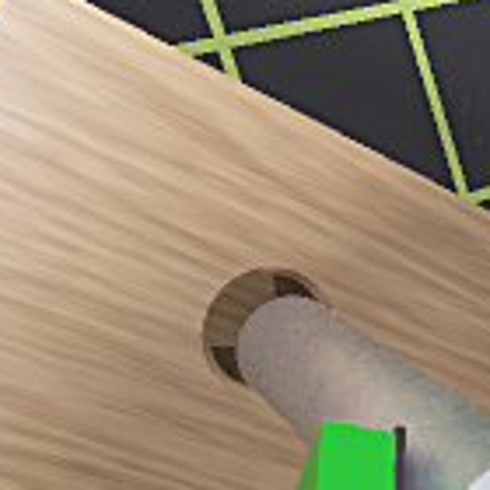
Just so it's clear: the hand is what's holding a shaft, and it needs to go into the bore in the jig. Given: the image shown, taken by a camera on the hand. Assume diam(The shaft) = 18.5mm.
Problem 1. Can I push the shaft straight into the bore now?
Yes. It's lined up and straight, so slide it straight in.

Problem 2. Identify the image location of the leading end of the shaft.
x=290, y=349

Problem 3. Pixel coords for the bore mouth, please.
x=270, y=334

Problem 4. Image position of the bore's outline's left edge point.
x=211, y=341

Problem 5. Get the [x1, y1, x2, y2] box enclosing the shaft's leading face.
[236, 296, 342, 401]

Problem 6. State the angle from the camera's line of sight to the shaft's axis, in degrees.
21

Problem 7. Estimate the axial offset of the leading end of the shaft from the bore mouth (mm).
10.0

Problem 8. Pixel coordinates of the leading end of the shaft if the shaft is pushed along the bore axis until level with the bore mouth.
x=274, y=336

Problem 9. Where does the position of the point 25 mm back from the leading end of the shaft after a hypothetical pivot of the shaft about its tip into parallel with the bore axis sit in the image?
x=338, y=387

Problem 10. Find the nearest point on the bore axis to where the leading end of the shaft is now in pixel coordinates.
x=286, y=347
